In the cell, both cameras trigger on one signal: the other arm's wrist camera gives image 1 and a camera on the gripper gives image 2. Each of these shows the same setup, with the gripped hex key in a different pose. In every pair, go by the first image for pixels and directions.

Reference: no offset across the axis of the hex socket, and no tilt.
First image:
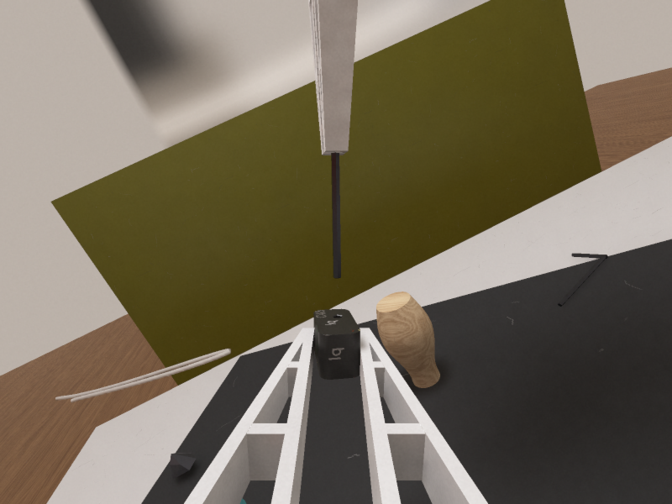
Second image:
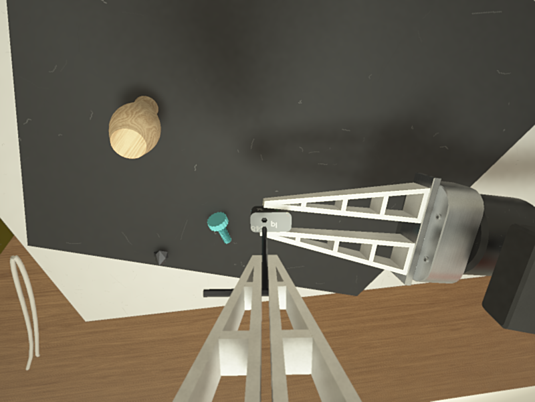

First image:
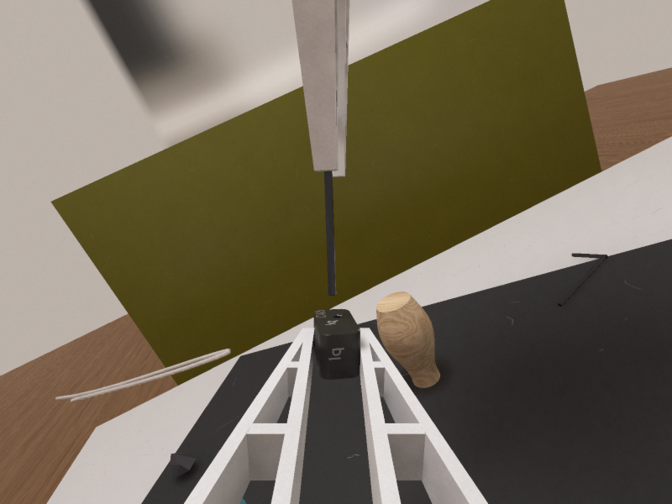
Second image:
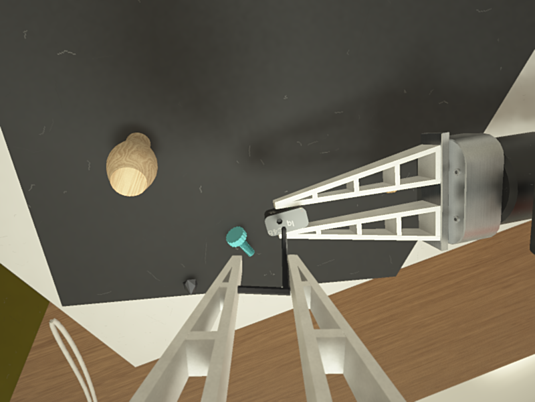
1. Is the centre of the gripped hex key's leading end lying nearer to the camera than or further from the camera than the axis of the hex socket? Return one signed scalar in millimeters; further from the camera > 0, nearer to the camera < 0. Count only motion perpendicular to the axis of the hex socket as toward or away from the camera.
-2

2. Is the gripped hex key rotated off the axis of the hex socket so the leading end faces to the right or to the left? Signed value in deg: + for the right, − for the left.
1

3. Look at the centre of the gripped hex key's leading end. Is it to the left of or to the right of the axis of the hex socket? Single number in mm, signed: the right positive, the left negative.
-2
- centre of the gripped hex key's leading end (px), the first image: (332, 294)
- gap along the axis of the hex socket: 9 mm

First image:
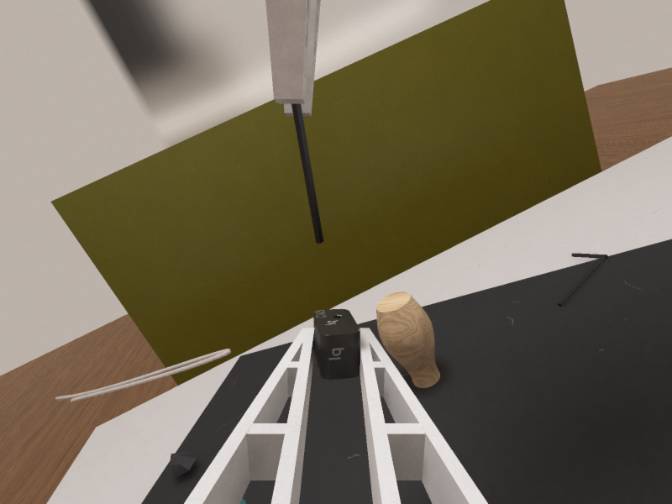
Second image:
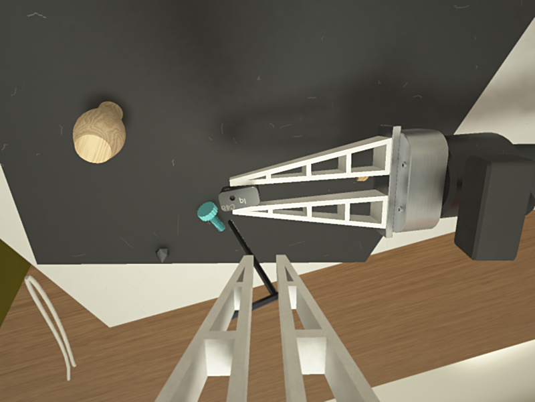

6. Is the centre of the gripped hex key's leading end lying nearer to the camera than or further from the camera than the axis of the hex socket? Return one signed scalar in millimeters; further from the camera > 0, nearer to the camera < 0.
0

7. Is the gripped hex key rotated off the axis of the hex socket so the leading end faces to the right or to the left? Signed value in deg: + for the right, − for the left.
7

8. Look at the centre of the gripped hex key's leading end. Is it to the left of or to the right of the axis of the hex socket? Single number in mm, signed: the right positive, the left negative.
-6
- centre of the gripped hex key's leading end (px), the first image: (319, 242)
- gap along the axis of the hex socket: 29 mm
